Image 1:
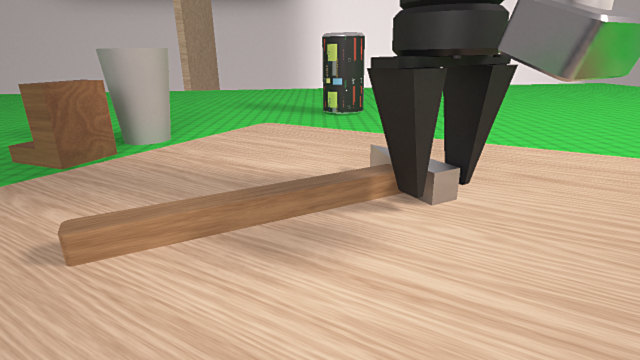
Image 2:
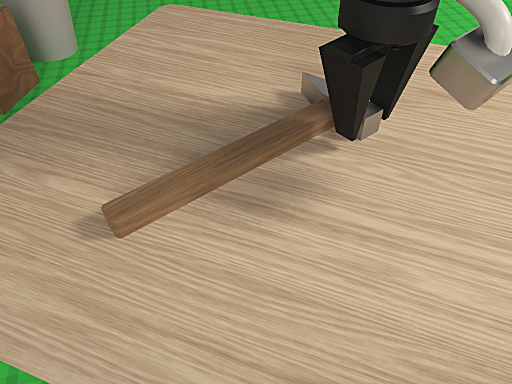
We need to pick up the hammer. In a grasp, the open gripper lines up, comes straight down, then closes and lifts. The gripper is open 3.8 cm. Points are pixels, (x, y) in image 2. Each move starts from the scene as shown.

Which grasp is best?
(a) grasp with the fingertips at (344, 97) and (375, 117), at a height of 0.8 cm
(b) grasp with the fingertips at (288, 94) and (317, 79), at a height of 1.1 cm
(b)

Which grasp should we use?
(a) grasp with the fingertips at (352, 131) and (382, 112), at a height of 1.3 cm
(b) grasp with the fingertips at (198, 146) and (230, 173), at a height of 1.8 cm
(a)

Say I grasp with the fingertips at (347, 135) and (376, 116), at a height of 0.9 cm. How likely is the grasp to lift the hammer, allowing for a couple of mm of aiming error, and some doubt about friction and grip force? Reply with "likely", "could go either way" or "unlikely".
likely

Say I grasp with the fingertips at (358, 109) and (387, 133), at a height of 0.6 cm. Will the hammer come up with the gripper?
No
